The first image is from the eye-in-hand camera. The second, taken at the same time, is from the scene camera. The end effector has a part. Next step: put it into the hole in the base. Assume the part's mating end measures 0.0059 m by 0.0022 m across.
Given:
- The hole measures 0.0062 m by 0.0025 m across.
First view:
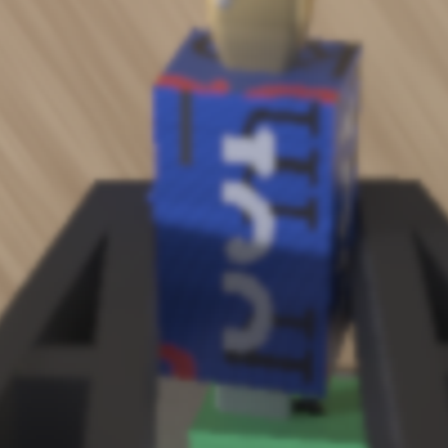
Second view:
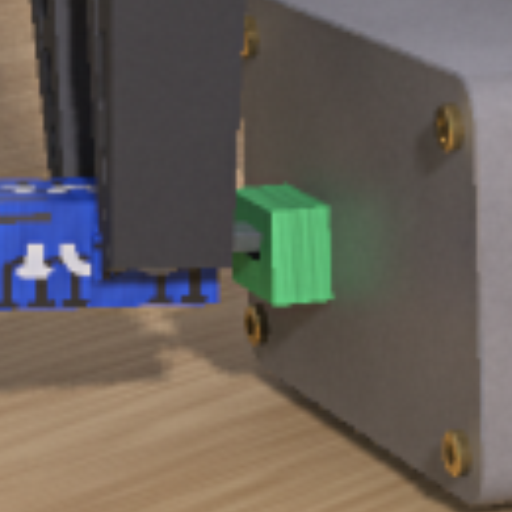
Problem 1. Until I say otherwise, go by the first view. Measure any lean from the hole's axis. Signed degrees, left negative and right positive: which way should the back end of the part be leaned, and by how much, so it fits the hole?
-2.3°

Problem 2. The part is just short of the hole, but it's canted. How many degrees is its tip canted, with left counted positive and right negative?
+2.3°

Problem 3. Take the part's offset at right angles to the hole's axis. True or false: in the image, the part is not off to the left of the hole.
False

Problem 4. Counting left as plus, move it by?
-2.6 mm

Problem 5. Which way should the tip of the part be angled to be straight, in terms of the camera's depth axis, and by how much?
Toward the camera, 4.2°

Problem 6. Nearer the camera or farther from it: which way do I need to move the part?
Farther from it.
